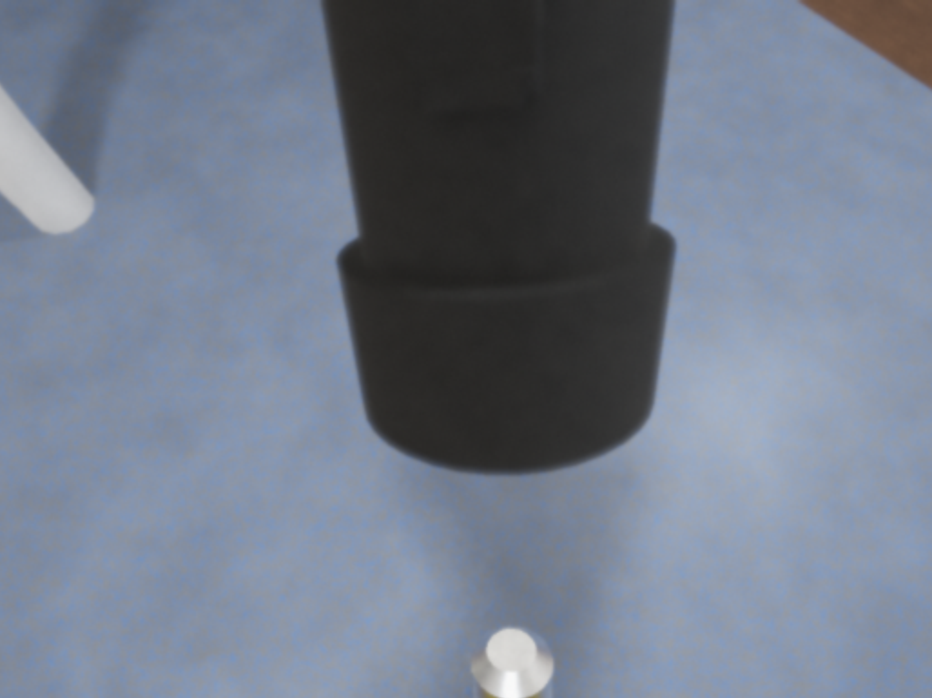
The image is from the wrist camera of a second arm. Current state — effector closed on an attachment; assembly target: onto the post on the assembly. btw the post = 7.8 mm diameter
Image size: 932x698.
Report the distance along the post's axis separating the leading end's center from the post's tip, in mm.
27.8 mm
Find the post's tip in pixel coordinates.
(511, 649)
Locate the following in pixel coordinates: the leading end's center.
(506, 390)
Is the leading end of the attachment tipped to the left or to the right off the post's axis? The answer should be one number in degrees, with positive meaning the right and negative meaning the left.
0
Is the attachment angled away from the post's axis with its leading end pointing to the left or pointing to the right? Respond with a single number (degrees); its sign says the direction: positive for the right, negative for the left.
0
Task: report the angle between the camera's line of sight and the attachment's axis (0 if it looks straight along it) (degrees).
61°
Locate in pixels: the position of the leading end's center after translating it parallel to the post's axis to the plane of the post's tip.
(512, 649)
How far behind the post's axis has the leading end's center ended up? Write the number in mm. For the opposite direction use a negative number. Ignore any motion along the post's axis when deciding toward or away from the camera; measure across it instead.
0.1
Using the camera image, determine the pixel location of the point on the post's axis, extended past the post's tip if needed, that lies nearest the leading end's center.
(504, 391)
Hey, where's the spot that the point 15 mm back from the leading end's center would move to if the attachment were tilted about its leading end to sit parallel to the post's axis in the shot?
(499, 140)
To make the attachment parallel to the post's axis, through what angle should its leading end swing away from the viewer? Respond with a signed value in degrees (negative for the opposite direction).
0
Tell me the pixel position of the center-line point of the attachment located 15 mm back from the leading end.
(499, 140)
